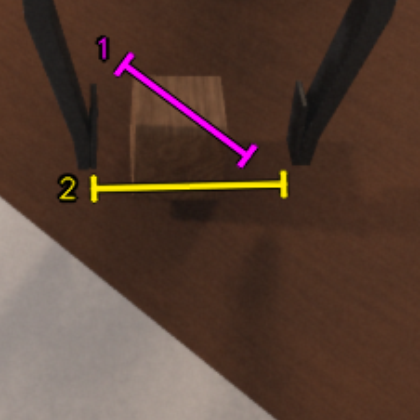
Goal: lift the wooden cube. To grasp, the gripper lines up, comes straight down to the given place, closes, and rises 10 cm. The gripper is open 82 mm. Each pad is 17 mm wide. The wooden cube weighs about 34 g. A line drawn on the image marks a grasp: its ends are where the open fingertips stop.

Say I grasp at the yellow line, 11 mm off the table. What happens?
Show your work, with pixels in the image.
Open fingertips: [93, 188] and [283, 184]
Way in: clear.
The fingers overlap it by 27 mm from their tips.
Width at the pads: 37 mm
Once gripped, the pads press on it head-on.
Weight: about 34 g
Center of mass: [176, 137], 18 mm horizontally from the middle of where it's gripped
The pads can hold that.
Answer: It's held firmly, and lifts cleanly.
